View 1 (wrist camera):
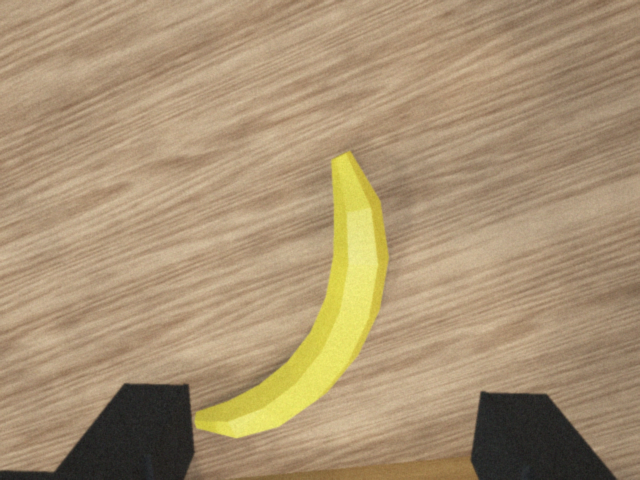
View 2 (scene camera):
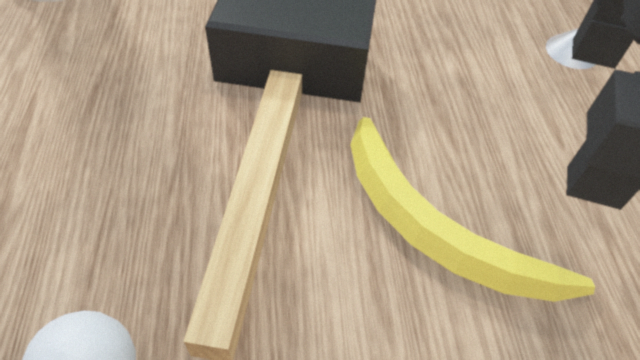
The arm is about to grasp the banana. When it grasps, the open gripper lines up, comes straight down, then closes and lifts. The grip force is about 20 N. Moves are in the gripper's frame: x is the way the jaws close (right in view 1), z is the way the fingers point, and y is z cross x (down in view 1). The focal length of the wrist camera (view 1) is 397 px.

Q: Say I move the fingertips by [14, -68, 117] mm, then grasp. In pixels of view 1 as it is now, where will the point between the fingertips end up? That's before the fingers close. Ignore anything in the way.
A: [362, 119]

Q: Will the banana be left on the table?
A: Yes.
